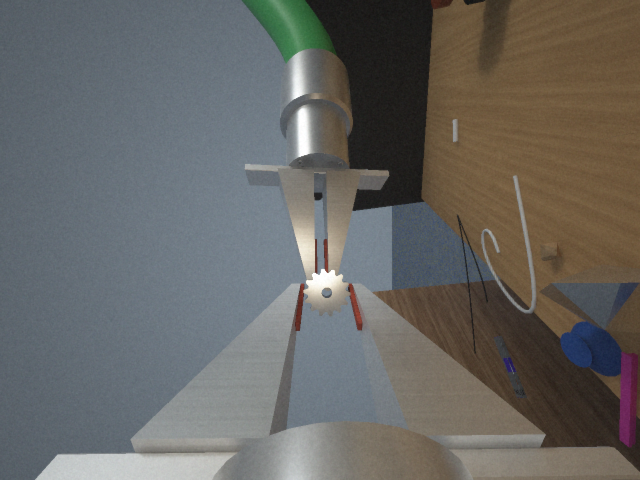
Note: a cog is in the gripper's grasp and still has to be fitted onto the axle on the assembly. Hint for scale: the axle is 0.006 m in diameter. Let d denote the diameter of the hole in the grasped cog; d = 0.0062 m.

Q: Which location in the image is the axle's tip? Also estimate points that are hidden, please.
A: (328,286)
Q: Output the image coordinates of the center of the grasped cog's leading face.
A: (326,290)
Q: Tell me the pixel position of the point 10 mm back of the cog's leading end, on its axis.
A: (326,292)
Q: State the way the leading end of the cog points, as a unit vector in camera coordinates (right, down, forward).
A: [-0.01, 0.09, 1.00]
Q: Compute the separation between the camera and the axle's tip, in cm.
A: 15.3 cm
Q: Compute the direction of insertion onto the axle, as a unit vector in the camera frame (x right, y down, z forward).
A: [-0.12, 0.09, 0.99]
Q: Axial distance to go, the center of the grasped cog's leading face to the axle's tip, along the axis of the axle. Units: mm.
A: Can't tell exactly when looking along the axis: roughly 0 to 9 mm. A look from the side would settle it.
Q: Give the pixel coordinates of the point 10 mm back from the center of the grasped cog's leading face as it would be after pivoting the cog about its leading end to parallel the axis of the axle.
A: (328,292)
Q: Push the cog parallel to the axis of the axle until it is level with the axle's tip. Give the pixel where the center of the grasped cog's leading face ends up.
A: (325,290)
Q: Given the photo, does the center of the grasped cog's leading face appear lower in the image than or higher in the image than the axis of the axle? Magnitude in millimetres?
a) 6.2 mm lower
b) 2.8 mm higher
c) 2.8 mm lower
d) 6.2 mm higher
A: c
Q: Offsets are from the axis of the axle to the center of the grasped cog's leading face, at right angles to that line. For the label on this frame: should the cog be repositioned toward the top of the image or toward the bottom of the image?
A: Top
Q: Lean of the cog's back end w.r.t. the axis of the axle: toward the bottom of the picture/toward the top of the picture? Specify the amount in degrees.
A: 0°
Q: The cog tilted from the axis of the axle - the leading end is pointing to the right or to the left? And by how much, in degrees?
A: right, 6°
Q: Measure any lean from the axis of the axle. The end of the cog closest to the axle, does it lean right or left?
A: It leans right.
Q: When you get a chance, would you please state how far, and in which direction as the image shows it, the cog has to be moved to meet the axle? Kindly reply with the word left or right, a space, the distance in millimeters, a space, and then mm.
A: right 1.4 mm
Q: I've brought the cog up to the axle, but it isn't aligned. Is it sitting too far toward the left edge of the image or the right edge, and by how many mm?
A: The left edge, 1.4 mm
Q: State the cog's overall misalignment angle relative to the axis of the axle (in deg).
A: 6°
